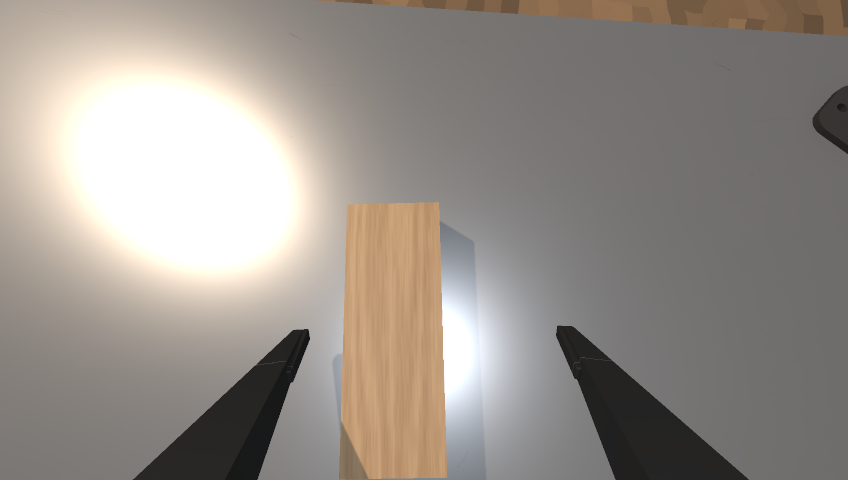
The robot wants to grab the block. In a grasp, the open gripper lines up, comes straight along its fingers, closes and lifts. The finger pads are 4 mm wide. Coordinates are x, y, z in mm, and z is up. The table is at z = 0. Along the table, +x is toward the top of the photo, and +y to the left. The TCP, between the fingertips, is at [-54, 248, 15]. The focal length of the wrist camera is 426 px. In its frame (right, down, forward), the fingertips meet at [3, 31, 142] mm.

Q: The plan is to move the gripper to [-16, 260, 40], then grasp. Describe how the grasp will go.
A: The fingers miss it, and close on air.

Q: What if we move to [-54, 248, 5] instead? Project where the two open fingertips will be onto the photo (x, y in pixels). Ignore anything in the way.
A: [318, 334] and [547, 331]

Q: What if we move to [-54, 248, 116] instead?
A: [47, 291] and [827, 279]
